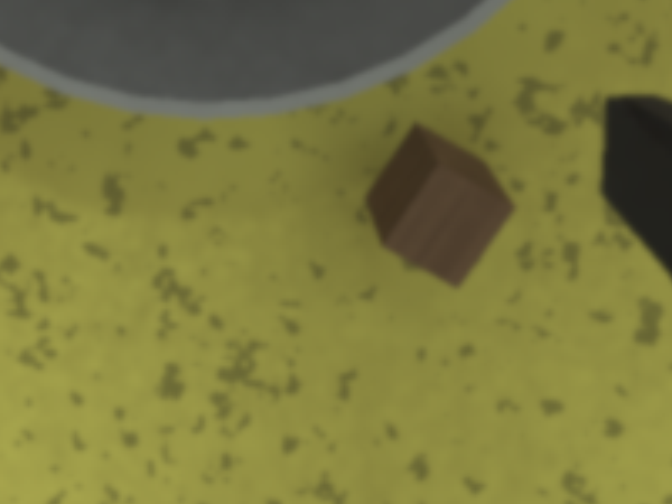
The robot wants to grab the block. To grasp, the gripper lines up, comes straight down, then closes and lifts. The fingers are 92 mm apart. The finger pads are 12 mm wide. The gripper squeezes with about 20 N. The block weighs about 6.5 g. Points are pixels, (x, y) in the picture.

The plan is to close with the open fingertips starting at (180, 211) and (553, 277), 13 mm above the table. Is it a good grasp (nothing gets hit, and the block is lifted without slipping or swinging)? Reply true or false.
false
